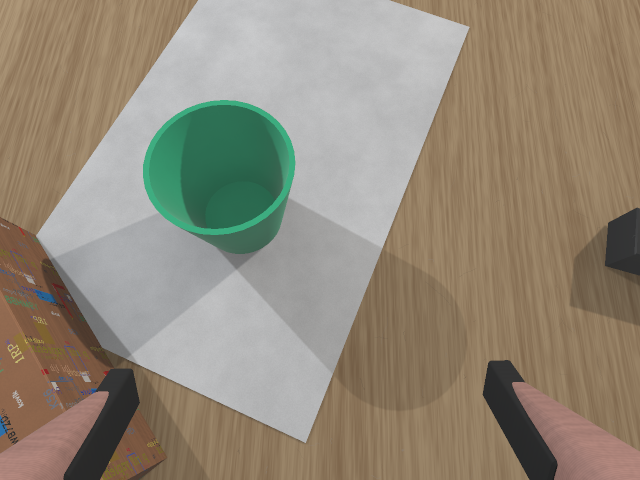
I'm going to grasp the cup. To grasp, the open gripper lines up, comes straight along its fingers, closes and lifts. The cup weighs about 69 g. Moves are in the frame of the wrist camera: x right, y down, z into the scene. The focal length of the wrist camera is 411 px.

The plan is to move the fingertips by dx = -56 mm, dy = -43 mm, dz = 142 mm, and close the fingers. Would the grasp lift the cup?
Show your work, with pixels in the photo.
Open fingertips: (149, 223) and (291, 221)
Their height above the table: 70 mm
Way in: clear.
The fingers overlap it by 16 mm from their tips.
They meet a corner or a slope.
That's too steep for friction to hold.
Answer: No.
